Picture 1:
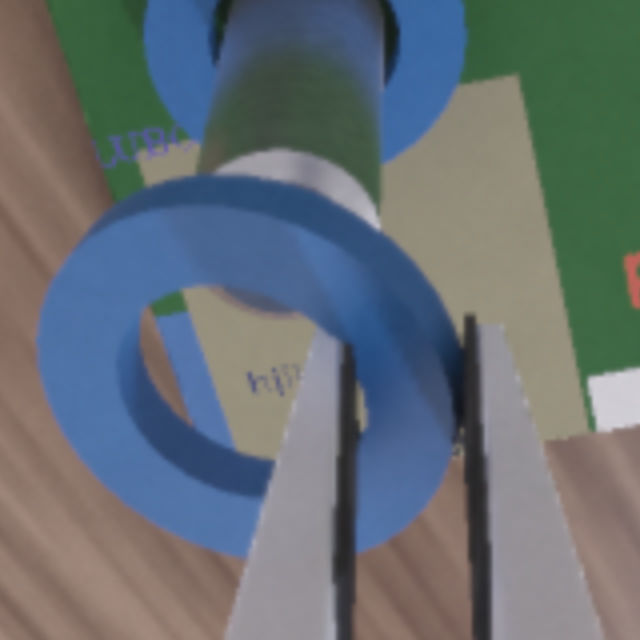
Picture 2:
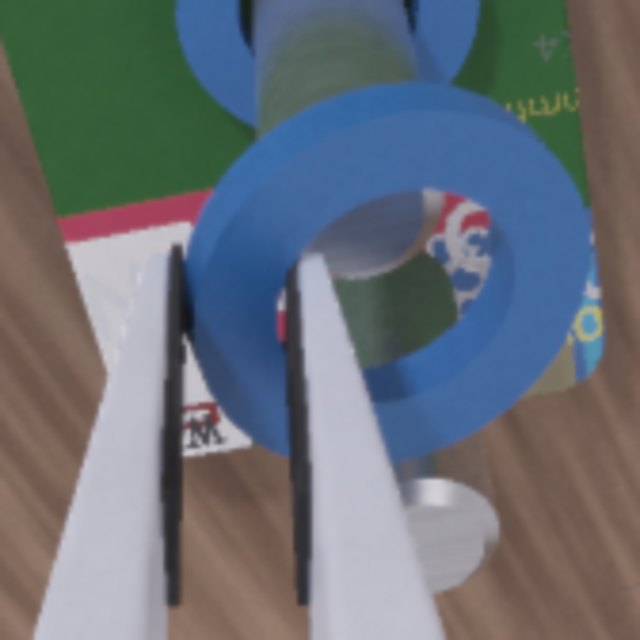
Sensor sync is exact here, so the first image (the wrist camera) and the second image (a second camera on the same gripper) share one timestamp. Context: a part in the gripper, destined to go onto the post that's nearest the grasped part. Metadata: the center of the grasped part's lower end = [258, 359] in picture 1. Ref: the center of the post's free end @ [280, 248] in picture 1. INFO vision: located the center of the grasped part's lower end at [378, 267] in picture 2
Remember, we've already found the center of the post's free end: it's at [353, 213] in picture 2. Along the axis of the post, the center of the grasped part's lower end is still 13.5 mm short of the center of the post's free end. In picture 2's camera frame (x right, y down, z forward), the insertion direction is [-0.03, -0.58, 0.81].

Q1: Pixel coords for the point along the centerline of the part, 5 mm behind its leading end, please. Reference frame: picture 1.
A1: [240, 393]
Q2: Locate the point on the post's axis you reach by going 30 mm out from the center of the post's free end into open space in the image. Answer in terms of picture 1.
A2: [259, 450]
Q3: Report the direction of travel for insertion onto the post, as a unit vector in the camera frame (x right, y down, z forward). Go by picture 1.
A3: [-0.03, -0.58, 0.81]
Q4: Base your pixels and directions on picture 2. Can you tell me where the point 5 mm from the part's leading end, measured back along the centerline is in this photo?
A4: [397, 297]
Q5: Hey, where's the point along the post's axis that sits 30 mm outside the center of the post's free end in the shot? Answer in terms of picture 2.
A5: [377, 408]
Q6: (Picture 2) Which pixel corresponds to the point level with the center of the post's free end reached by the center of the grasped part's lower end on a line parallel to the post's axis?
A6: [367, 187]
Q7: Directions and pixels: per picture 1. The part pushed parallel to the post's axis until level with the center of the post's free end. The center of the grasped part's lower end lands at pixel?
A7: [268, 275]
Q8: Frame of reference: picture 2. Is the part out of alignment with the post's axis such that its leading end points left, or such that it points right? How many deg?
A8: Left, 14°
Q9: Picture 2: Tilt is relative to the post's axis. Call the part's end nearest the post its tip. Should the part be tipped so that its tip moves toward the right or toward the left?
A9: Its tip should move toward the right.
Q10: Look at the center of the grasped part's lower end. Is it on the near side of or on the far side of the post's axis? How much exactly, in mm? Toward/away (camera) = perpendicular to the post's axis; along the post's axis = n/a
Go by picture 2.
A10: Near side, 2.6 mm
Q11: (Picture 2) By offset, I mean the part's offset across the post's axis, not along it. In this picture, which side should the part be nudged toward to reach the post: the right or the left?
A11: It should be nudged toward the left.
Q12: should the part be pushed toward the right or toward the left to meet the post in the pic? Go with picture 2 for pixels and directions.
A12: toward the left
